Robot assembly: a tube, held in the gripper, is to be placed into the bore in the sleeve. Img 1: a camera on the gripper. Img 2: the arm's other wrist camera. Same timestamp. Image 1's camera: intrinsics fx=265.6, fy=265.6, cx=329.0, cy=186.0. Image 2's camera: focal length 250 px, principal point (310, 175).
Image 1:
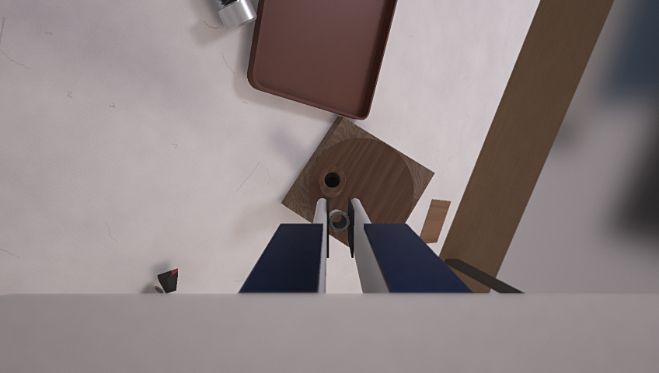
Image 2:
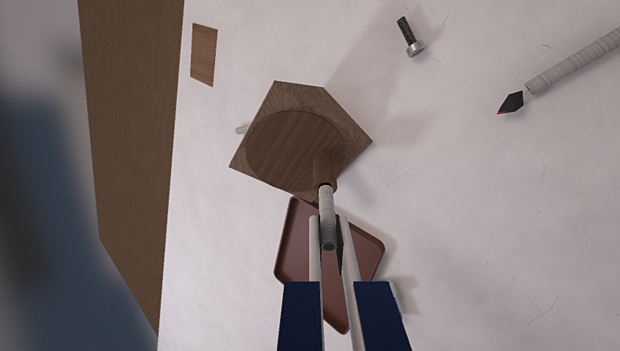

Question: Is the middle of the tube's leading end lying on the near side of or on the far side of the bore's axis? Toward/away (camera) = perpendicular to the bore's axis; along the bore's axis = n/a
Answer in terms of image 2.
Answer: near side

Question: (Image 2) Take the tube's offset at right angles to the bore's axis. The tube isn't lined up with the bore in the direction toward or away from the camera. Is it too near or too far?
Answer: Too near

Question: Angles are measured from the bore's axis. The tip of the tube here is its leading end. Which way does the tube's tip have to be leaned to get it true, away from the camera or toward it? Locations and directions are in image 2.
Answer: Toward

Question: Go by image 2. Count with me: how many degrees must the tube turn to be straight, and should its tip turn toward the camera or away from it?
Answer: 3 degrees, toward the camera.
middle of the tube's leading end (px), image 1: (336, 217)
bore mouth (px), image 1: (332, 179)
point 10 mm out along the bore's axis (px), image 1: (332, 178)
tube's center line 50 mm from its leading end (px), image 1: (339, 221)
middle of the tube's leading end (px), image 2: (325, 190)
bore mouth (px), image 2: (325, 188)
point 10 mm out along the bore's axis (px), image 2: (325, 195)
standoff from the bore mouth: 3.39 cm
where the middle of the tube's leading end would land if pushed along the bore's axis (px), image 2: (324, 162)
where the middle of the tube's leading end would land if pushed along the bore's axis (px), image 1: (334, 217)

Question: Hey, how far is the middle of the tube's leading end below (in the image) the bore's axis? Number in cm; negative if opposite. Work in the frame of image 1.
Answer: 3.17

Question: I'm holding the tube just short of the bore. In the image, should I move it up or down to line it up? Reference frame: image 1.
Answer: up
